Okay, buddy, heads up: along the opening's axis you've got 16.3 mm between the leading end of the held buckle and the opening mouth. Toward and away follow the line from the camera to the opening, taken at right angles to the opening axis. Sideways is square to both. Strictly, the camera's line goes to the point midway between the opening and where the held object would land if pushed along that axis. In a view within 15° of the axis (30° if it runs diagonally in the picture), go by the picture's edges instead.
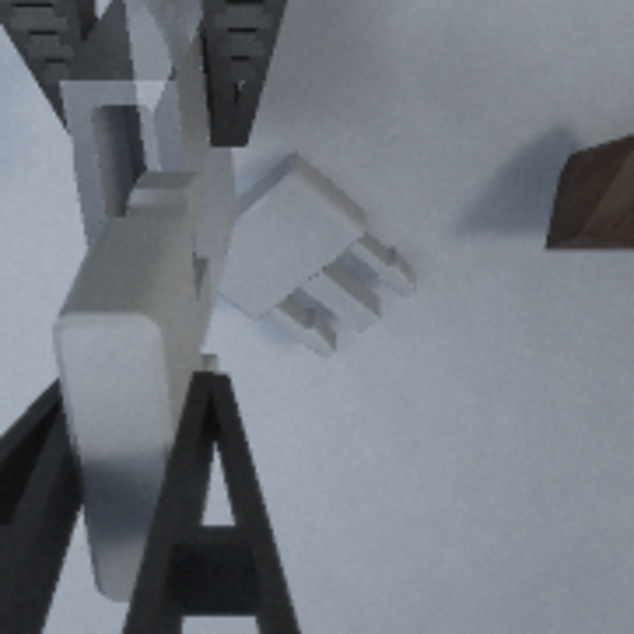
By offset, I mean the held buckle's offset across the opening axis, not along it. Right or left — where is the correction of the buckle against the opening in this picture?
Left
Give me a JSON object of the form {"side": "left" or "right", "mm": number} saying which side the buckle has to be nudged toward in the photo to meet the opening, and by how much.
{"side": "left", "mm": 8.1}
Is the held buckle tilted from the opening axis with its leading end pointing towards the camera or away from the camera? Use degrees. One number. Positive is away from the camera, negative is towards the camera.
0
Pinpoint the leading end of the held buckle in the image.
[182, 277]
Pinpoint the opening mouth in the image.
[137, 221]
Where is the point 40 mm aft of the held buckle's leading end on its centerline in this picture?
[128, 462]
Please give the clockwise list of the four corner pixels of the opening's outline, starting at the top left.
[89, 105], [152, 105], [180, 325], [123, 326]
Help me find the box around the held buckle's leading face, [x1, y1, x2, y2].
[141, 170, 219, 373]
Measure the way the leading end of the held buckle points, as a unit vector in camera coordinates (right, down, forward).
[0.00, -0.56, 0.83]
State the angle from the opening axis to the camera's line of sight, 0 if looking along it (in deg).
28°
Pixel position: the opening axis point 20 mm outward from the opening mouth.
[110, 290]
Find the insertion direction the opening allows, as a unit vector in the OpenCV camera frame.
[0.00, -0.56, 0.83]
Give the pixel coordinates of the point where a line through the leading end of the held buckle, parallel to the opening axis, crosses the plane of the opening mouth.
[198, 222]
